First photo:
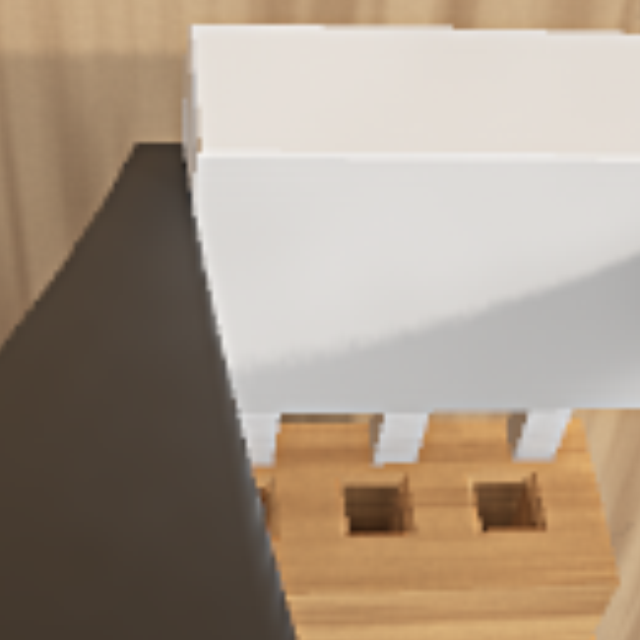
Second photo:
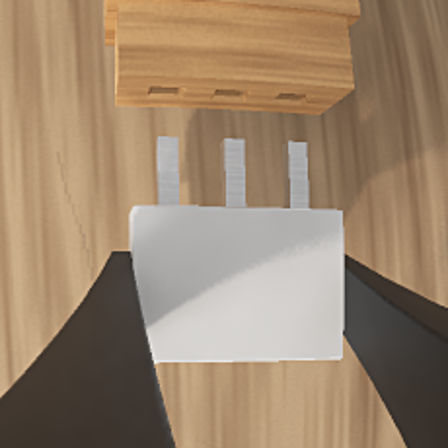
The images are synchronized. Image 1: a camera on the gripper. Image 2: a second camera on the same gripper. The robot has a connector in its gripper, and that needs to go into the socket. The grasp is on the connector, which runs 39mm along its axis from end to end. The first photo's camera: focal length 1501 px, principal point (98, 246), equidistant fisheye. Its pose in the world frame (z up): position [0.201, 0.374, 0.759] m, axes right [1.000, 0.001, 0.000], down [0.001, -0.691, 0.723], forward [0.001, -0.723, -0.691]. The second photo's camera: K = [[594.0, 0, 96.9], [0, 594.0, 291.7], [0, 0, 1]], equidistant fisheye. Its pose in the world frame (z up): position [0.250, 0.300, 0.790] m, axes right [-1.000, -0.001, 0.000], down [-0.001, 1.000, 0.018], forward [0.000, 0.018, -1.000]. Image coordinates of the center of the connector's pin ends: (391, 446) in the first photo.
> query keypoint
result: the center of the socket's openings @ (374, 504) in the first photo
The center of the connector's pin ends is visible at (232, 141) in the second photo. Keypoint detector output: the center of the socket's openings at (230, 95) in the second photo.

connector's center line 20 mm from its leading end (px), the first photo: (431, 285)
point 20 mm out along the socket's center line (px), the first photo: (411, 360)
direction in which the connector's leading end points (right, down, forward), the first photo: [0.00, 0.69, 0.72]
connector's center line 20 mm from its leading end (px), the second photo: (234, 250)
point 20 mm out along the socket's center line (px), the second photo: (234, 201)
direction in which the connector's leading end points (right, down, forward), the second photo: [0.00, -1.00, -0.02]
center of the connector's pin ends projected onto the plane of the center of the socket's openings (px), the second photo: (230, 95)
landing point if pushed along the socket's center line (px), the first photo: (376, 505)
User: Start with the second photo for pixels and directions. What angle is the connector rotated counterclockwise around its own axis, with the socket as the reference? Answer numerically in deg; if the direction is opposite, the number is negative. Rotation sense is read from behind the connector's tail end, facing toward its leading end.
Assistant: 0
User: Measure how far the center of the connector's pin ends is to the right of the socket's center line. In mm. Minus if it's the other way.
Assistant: 0
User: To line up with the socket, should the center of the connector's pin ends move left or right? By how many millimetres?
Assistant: 0 mm
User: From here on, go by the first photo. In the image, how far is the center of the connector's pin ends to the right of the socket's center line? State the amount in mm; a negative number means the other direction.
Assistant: 0
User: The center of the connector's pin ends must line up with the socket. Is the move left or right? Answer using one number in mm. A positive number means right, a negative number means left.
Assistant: 0
